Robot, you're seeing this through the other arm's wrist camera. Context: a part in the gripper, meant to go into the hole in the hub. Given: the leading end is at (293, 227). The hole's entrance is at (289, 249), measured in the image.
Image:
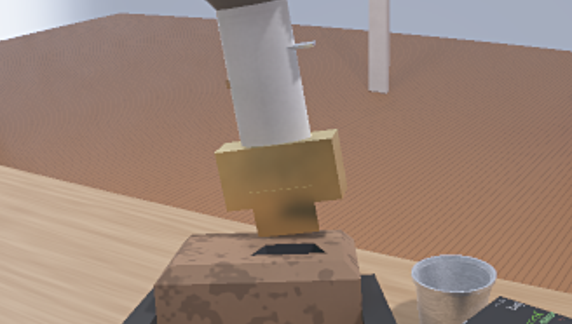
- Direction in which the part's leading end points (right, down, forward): [0.15, 0.95, 0.29]
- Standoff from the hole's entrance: 1.2 mm
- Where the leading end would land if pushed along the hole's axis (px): (293, 234)
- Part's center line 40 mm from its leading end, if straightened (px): (285, 0)

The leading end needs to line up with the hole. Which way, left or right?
Left

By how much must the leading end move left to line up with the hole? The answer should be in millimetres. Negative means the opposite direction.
0.8

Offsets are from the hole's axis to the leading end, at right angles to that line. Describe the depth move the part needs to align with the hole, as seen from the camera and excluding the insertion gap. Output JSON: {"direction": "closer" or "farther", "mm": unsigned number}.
{"direction": "closer", "mm": 11.2}

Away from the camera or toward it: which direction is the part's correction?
Toward the camera.

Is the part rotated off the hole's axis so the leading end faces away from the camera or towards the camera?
Away

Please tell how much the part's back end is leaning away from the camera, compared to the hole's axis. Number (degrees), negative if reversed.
-7

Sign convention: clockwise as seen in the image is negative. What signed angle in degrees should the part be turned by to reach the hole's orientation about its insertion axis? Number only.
11

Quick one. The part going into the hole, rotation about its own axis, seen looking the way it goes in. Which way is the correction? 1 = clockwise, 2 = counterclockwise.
2
